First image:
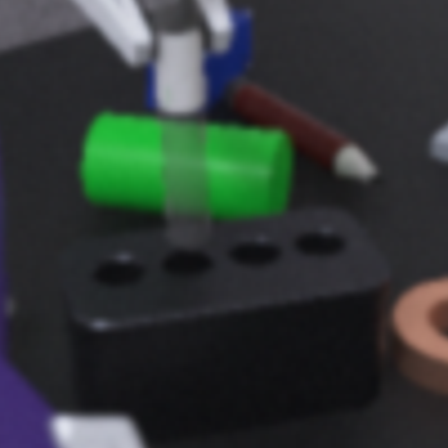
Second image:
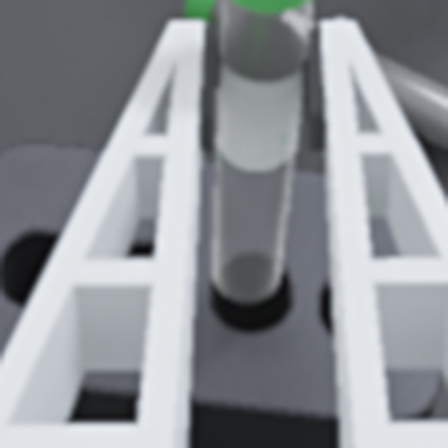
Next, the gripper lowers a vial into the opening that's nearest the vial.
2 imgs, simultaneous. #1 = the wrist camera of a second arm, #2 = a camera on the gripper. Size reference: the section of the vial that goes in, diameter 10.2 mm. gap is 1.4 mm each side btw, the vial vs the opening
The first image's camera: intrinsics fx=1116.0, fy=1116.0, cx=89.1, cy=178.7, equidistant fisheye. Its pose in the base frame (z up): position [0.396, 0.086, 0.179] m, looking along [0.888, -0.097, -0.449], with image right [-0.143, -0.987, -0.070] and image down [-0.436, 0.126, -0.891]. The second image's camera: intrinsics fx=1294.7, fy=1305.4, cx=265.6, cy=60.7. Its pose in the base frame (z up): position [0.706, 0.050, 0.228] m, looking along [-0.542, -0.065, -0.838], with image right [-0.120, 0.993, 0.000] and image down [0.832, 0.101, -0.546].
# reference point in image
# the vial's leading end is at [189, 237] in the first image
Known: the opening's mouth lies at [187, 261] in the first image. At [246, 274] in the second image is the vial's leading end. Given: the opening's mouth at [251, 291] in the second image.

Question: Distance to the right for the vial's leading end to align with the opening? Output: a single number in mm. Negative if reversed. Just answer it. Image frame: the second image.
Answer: +0.8

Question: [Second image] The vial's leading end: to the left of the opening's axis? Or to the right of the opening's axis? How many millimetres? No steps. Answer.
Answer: 0.8 mm left

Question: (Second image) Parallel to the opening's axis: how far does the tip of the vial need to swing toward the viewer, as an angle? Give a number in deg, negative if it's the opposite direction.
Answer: -4

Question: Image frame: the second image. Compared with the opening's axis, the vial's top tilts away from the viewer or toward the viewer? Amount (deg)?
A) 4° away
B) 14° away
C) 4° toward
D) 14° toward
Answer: A

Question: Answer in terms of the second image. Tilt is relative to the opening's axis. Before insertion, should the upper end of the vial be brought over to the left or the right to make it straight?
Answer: left

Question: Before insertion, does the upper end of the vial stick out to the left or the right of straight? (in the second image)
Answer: right
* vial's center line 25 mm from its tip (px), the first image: [184, 148]
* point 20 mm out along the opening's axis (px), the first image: [184, 189]
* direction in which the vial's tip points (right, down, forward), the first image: [0.10, 0.85, 0.52]
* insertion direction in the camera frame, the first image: [0.07, 0.89, 0.45]
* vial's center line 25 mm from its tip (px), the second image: [252, 187]
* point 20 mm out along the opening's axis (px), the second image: [250, 236]
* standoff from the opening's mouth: 6.7 mm
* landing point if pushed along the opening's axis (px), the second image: [246, 291]
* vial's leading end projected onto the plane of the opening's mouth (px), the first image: [190, 260]

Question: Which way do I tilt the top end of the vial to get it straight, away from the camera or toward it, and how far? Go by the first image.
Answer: Away from the camera, 5 degrees

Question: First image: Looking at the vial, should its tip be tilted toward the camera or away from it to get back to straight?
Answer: toward
